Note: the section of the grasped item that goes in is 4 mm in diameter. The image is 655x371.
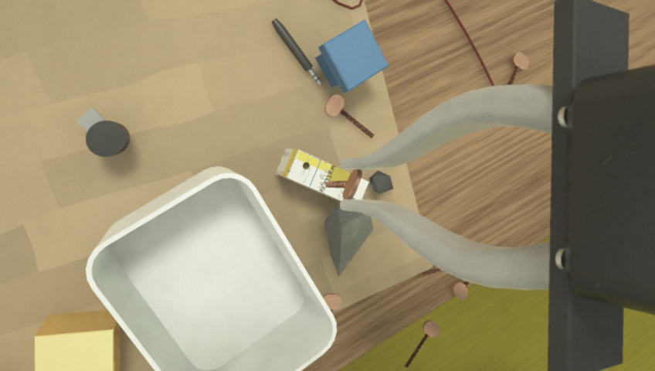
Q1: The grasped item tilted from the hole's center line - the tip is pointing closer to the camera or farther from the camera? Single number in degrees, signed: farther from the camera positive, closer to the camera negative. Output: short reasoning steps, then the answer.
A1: If it were straight, the grasped item would be seen about 20° from end-on
It's seen about 18° from end-on
Its rear end leans 20 - 18 = 2° closer to the camera, so its tip points farther from the camera
So: +2
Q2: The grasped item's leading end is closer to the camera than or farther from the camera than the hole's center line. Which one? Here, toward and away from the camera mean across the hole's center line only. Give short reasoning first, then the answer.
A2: Tip at x=328, y=184, hole at x=306, y=165
Gap along the axis ≈ 37.4 mm
Pushed straight in, it lands at x=309, y=178
Its miss has a component of 6.4 px farther from the camera
Scale that way ≈ 1.46 px/mm
Offset = 6.4 / 1.46 = 4.4 mm
So: farther
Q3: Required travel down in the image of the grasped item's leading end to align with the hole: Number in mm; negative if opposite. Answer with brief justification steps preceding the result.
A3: Tip at x=328, y=184, hole at x=306, y=165
Gap along the axis ≈ 37.4 mm
Pushed straight in, it lands at x=309, y=178
Its miss has a component of 11.9 px down in the image
Scale that way ≈ 1.53 px/mm
Offset = 11.9 / 1.53 = 7.8 mm
So: -7.8
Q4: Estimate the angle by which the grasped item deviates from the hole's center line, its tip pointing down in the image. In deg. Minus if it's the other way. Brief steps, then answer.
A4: Tip at x=328, y=184
30 mm back along its center line: x=346, y=184
If it were straight, that would be at x=347, y=189
The difference has a component of 4.9 px up in the image
At about 1.94 px/mm, that's 4.9 / 1.94 = 2.5 mm
Its rear end leans asin(2.5 / 30) = 5° that way, so its tip points down in the image
So: +5
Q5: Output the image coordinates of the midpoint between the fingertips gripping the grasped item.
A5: x=351, y=184
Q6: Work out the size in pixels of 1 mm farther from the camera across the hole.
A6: 1.5
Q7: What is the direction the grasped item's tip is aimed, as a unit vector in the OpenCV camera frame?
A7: [-0.31, -0.01, 0.95]
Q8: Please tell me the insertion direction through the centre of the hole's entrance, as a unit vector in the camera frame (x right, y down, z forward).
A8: [-0.33, -0.10, 0.94]
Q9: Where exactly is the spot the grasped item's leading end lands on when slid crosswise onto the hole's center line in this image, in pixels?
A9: x=324, y=169
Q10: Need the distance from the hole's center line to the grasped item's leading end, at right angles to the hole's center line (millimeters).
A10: 9.0 mm
